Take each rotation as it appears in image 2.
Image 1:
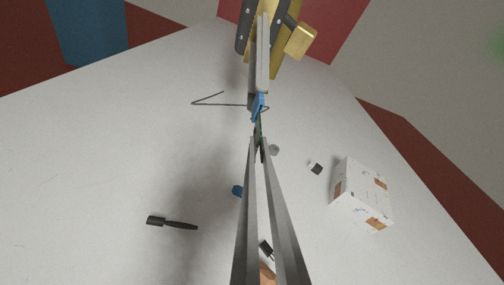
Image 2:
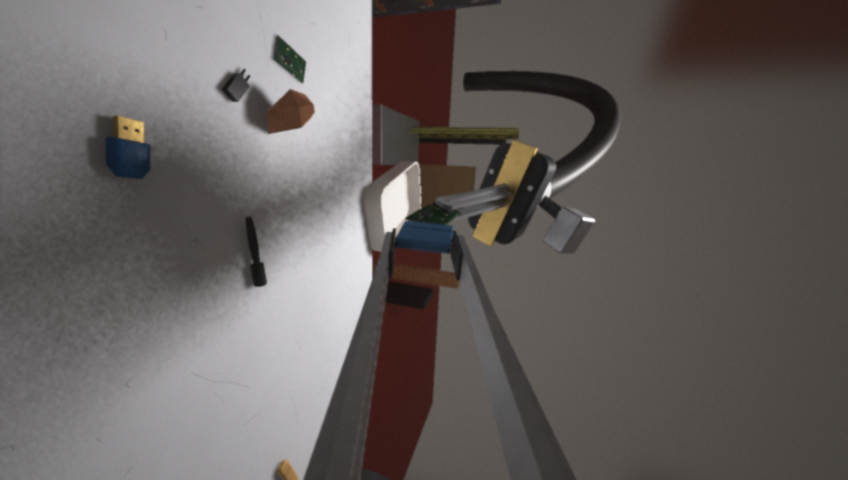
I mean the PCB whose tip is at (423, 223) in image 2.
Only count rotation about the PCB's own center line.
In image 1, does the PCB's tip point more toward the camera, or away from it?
away
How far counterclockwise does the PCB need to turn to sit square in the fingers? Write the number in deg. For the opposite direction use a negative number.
-10.6
